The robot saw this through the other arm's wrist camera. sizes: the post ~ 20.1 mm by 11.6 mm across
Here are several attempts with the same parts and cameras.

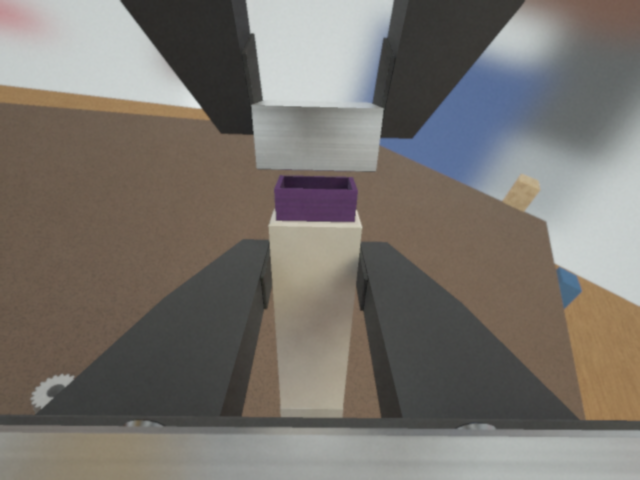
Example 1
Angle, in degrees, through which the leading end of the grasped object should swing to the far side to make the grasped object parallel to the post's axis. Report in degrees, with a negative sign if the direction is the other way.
0

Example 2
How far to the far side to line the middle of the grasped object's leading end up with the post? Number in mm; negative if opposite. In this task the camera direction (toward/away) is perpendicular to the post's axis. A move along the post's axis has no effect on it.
0.0

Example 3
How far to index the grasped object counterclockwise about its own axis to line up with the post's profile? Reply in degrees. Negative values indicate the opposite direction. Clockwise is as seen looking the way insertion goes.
0

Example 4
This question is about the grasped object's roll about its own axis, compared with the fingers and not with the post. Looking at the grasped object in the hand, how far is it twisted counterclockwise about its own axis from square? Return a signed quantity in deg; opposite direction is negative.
0

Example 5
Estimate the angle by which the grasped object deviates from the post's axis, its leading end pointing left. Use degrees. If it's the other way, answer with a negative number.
0

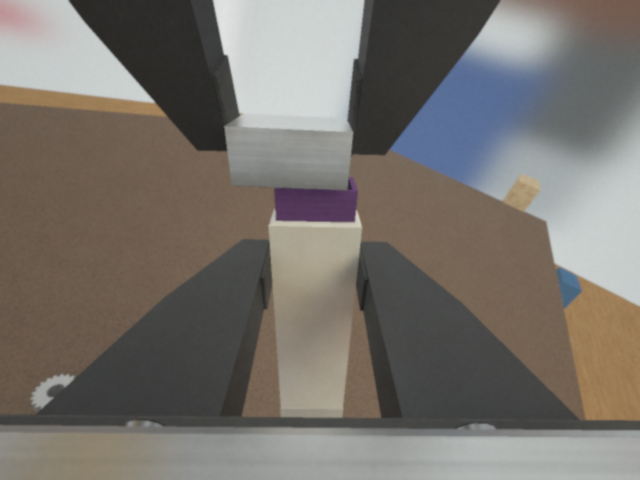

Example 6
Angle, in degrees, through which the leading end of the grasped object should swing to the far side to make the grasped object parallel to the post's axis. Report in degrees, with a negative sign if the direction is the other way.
-3

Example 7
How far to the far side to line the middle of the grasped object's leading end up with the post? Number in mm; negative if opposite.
-0.4

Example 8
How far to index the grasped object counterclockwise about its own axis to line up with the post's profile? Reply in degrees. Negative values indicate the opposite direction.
0

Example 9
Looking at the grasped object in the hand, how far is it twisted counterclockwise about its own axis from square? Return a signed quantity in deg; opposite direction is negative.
0

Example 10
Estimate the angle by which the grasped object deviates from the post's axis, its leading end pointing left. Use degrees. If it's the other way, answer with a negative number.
+1

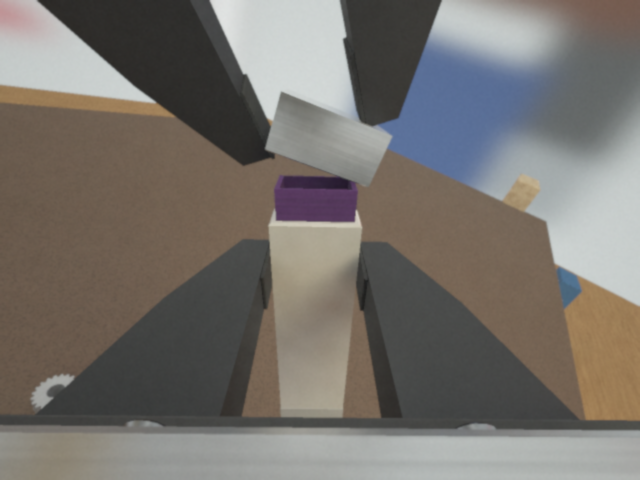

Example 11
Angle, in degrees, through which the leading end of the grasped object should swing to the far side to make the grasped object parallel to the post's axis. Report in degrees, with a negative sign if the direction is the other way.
0

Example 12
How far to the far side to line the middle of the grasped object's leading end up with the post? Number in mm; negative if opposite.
-5.3

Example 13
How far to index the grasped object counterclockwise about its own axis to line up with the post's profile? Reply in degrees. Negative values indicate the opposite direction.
-1

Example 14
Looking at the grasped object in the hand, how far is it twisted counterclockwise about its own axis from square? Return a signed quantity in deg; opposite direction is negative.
+2

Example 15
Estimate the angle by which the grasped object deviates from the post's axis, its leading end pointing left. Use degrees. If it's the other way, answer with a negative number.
+19

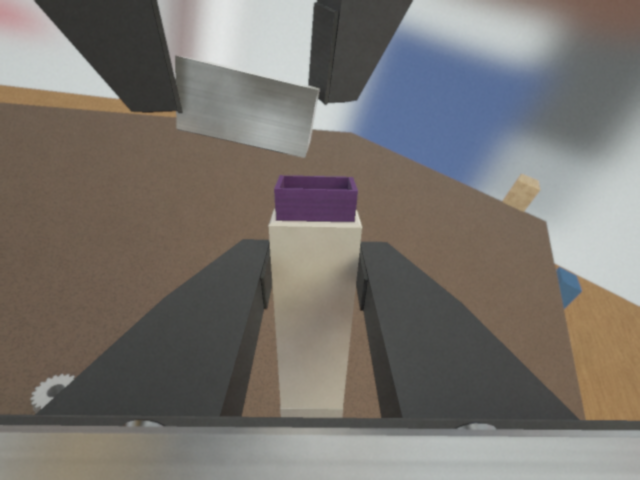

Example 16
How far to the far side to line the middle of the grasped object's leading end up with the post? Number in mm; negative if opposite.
+0.4

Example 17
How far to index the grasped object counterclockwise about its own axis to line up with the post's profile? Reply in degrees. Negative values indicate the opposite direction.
+2

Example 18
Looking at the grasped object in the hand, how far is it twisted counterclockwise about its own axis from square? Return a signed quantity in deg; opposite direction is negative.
-26

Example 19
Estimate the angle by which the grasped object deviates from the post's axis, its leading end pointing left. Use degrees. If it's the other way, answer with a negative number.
+11

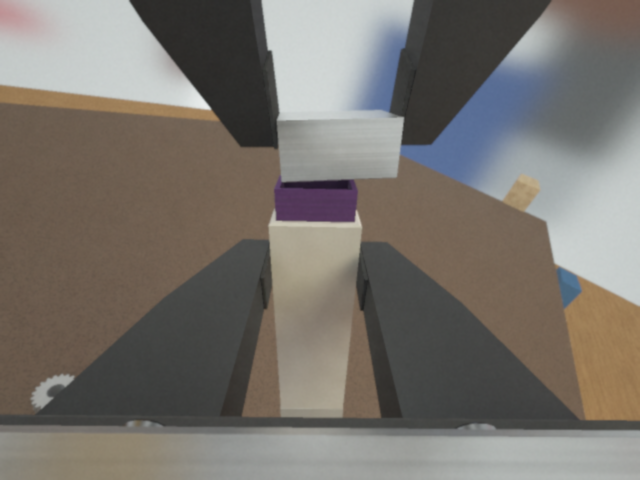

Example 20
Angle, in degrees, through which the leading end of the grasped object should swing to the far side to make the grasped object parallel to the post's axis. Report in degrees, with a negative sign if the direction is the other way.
0

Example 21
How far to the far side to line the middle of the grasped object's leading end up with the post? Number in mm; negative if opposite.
-0.8

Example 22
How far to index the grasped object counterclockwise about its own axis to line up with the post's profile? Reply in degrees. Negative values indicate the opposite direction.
-4

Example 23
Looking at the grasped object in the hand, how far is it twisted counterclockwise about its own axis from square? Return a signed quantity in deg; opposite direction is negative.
+4

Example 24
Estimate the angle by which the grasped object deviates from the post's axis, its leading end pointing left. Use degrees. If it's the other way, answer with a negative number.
-2

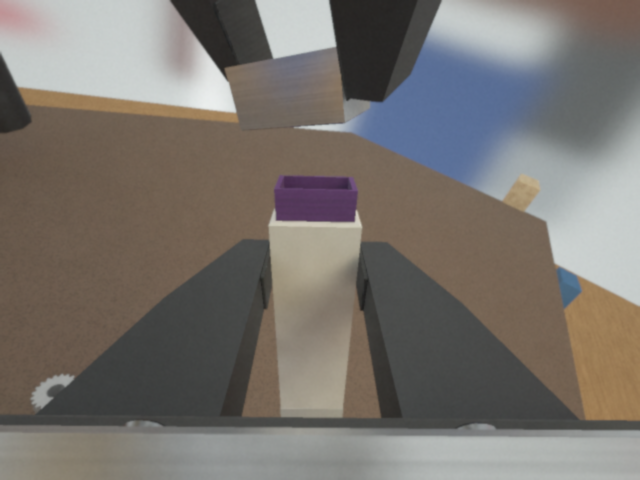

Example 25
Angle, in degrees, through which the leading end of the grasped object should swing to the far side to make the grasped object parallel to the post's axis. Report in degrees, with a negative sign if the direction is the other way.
-1

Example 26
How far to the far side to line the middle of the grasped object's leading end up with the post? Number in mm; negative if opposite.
-2.9

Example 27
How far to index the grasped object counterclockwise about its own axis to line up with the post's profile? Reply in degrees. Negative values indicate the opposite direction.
+25

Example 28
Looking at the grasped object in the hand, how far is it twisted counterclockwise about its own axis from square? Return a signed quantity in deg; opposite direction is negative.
+16

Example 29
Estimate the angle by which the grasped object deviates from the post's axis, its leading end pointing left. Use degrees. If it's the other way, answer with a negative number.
-9

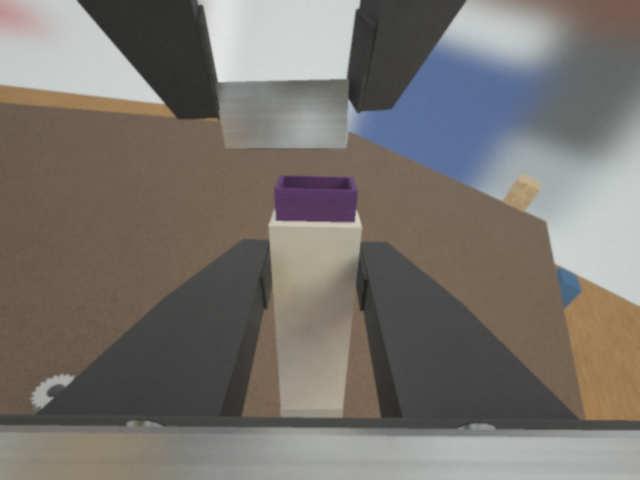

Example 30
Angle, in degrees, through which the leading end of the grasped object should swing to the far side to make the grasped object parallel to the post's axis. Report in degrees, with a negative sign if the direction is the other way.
0

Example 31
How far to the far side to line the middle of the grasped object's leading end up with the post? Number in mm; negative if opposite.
-0.5

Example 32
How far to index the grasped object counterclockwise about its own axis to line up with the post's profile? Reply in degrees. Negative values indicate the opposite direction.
+6

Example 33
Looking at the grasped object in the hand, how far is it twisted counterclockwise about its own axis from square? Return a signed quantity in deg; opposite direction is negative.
-19

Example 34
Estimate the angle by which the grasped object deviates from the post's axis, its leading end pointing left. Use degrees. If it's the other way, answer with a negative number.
-3
